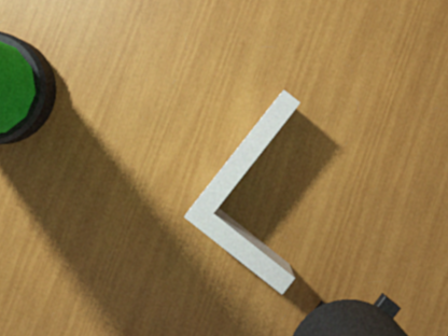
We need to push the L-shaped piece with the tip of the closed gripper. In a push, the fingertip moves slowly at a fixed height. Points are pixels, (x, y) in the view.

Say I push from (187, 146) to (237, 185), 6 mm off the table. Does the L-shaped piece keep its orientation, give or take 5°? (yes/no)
yes
